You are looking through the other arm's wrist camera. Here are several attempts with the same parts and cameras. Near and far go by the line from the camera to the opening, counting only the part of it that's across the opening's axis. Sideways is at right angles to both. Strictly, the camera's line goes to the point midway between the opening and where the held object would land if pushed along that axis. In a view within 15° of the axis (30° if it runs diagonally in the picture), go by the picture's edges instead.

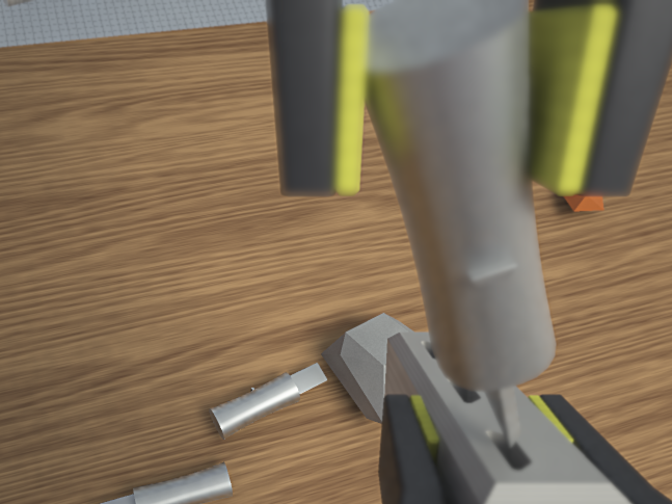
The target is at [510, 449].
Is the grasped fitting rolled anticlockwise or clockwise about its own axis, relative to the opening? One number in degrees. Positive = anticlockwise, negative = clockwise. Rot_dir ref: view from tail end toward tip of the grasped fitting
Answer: 0
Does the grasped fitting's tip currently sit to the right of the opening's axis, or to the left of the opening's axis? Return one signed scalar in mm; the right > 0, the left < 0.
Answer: -1.2
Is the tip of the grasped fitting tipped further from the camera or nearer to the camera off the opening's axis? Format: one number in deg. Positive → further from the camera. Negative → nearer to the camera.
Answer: 33
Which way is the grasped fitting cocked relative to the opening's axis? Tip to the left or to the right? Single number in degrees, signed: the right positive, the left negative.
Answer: 9
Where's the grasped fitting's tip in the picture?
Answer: [504, 417]
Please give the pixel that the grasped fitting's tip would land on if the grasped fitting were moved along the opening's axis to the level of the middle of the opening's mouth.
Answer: [502, 439]

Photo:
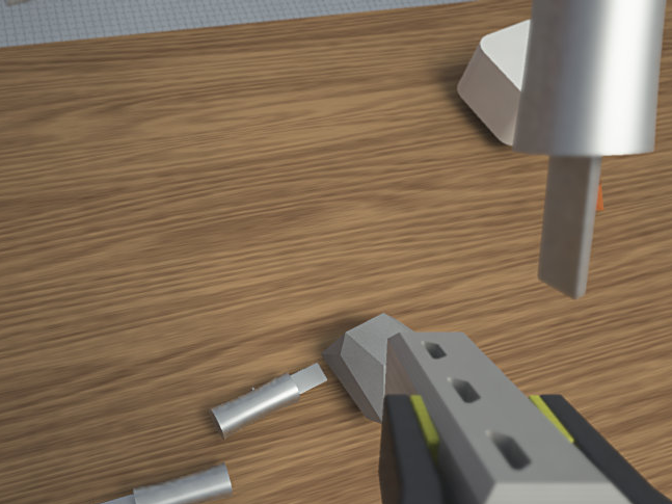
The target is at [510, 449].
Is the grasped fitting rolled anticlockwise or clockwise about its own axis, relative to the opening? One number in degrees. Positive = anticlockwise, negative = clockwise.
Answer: 2
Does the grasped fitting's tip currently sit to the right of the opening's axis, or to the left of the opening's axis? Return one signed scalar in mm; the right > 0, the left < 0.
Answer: 4.0
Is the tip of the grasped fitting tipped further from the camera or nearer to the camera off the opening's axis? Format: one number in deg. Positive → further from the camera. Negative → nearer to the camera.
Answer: 3
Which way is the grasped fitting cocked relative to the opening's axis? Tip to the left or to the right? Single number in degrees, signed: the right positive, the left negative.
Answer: 1
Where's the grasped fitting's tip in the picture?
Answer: [563, 288]
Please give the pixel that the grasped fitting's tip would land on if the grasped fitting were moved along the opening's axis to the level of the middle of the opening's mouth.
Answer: [541, 452]

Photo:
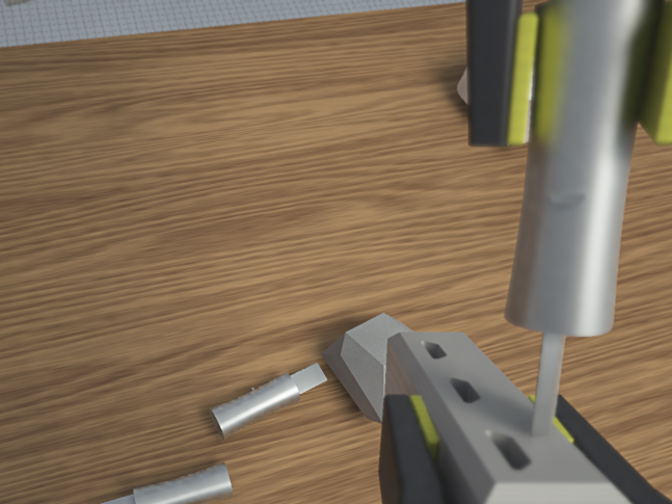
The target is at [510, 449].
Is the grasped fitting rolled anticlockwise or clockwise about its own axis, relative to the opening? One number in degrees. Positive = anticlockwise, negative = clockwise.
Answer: -31
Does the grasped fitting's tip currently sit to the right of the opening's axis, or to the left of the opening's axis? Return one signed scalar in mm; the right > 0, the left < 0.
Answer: 4.0
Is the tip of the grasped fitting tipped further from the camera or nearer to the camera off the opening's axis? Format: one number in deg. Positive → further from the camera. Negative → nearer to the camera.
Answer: 3
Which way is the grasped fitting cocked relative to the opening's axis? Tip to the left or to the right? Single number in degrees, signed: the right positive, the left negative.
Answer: 0
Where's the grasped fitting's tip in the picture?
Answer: [543, 423]
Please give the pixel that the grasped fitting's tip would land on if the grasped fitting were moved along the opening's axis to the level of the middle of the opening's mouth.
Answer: [543, 426]

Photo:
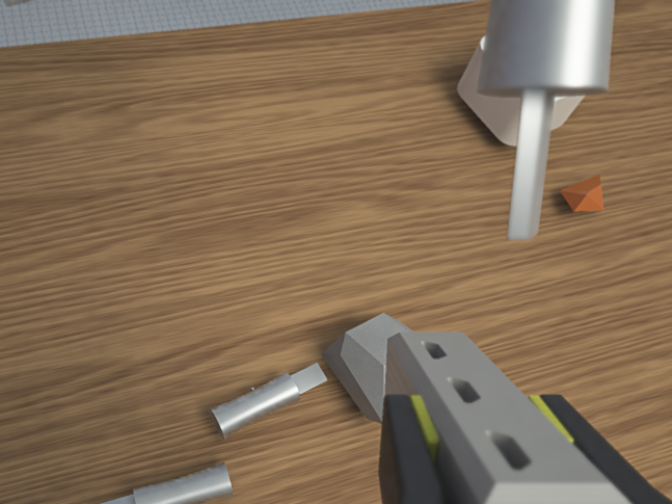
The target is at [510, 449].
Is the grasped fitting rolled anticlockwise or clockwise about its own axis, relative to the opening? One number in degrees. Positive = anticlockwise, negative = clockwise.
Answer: -32
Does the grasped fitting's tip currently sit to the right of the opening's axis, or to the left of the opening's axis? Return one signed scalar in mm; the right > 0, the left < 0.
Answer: -1.2
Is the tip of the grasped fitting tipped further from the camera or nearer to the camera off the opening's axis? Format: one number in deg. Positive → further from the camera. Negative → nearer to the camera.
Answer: 0
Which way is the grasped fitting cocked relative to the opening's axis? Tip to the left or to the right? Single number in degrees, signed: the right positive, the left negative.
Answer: 0
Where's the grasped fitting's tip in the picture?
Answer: [523, 235]
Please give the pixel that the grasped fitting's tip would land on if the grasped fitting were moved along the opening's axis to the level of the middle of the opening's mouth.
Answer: [500, 449]

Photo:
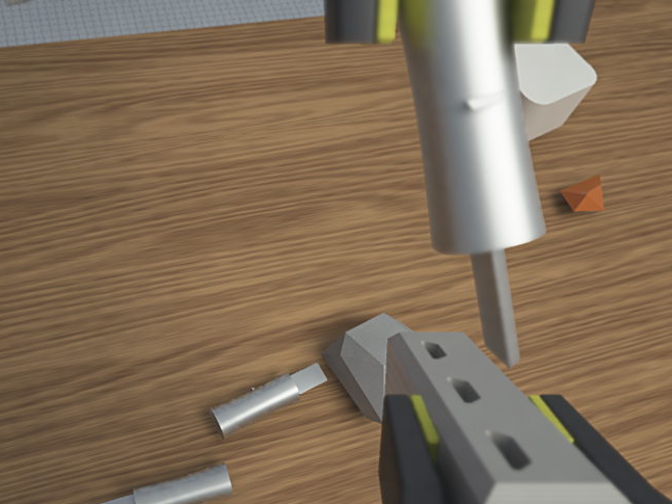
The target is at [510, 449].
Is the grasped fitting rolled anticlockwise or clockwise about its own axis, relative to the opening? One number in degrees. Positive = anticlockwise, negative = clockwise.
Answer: 0
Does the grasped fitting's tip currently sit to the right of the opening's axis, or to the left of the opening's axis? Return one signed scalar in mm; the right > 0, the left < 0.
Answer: -2.1
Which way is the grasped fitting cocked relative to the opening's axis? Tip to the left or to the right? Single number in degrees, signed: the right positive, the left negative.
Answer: 13
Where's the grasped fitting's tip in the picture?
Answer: [504, 354]
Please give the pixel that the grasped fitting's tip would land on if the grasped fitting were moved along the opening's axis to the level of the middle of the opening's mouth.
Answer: [495, 432]

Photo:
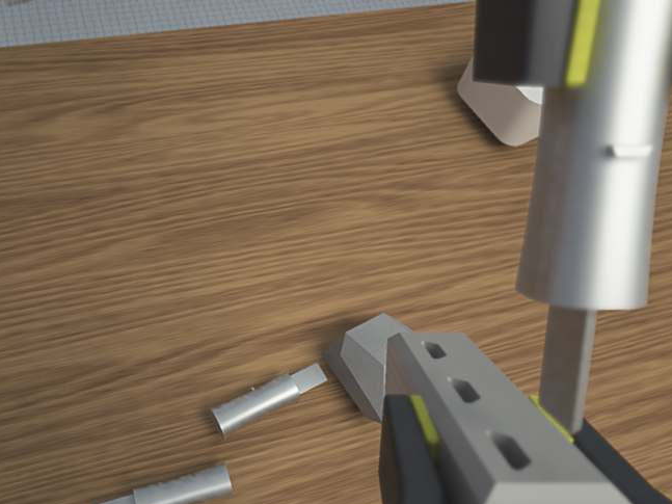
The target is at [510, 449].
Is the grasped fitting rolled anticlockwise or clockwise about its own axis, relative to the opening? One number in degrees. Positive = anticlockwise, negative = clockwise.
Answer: 0
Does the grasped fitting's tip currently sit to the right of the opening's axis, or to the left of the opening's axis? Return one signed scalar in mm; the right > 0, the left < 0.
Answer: 5.8
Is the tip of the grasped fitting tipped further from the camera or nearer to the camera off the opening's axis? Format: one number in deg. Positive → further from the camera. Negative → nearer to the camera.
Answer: -1
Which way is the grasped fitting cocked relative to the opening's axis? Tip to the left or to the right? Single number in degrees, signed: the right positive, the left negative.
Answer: 0
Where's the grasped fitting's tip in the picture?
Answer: [561, 418]
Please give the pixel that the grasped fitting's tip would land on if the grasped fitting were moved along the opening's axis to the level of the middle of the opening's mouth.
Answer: [556, 456]

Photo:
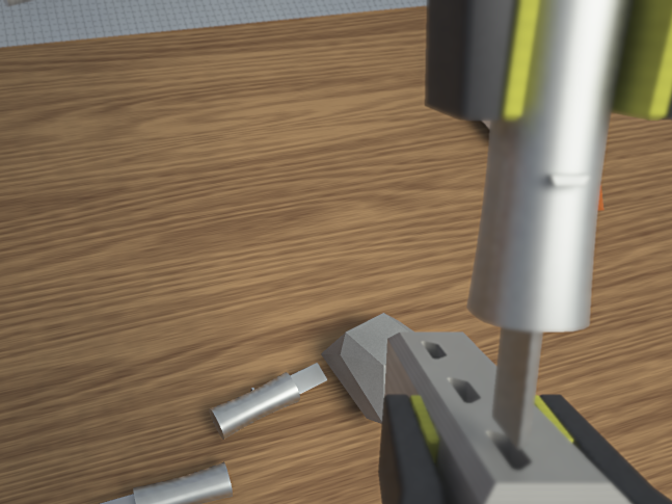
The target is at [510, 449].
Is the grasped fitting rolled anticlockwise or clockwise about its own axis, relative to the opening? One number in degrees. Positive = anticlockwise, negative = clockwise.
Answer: 0
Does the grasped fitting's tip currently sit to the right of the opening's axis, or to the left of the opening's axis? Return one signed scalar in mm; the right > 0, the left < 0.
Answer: 0.0
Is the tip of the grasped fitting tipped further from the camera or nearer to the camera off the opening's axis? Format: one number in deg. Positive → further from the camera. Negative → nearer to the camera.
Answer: 0
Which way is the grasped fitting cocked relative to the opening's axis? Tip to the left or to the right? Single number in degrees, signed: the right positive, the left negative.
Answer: 0
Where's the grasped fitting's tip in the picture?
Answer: [511, 432]
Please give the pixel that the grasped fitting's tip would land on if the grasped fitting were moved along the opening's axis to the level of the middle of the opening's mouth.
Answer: [510, 449]

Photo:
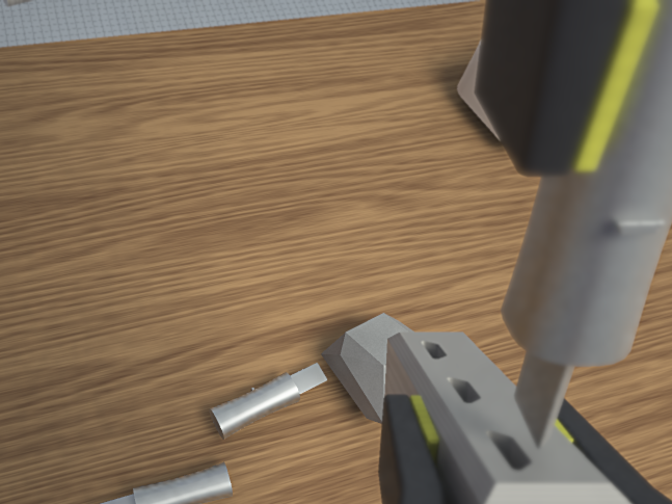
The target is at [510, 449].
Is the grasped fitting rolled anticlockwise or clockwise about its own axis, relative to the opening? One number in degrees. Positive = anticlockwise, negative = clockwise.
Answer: 0
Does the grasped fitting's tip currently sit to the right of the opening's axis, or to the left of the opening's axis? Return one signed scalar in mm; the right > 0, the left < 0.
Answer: 2.5
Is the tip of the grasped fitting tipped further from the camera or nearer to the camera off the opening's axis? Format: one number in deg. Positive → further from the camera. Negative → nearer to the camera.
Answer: 20
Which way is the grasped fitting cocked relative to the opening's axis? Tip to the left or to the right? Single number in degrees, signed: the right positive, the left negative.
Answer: -7
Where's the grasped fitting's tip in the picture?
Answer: [532, 422]
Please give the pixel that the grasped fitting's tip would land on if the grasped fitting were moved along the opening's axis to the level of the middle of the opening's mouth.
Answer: [530, 444]
